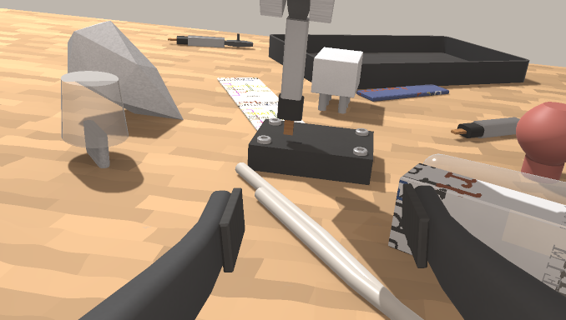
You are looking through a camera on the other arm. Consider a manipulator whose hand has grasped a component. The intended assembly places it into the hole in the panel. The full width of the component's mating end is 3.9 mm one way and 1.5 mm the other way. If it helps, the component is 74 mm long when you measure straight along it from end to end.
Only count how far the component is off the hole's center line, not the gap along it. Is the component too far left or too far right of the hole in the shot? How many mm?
Left, 4.0 mm
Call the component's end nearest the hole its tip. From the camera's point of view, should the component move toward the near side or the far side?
Toward the near side.
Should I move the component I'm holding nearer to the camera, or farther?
I should move it nearer.
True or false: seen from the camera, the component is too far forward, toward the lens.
False
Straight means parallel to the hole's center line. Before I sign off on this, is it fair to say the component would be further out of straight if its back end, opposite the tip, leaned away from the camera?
No
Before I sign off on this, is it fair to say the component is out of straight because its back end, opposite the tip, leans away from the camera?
No
